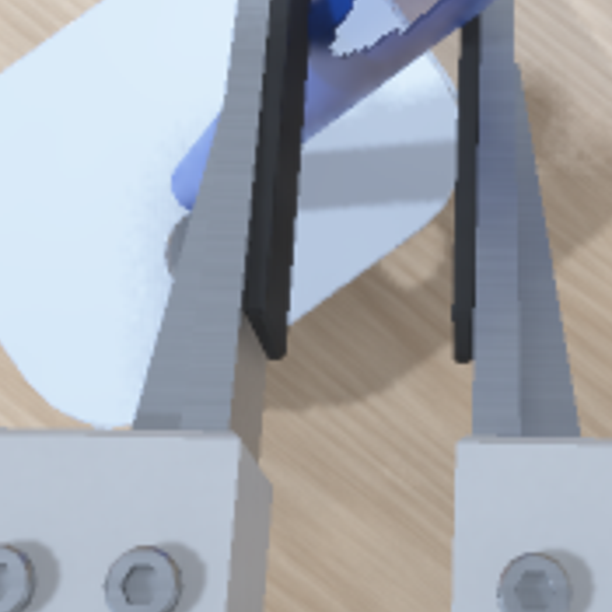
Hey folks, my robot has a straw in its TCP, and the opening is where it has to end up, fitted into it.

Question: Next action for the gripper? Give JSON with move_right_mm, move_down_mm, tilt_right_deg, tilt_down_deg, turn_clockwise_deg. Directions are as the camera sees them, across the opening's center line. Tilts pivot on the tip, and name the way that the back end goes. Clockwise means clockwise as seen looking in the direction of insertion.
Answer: {"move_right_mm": -0.4, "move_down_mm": 11.8, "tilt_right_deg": -16, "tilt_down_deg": 10, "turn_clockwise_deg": 0}
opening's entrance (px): [211, 253]
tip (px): [201, 182]
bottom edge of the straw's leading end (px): [201, 212]
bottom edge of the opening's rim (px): [211, 300]
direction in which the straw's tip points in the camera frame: [-0.28, 0.22, 0.93]
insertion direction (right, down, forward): [-0.02, 0.05, 1.00]

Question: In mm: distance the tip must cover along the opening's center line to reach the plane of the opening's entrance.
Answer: Unclear when looking along the axis: probably 0 to 26 mm. A look from the side would help.
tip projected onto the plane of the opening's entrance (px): [215, 176]
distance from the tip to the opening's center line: 11.8 mm
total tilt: 18.5°
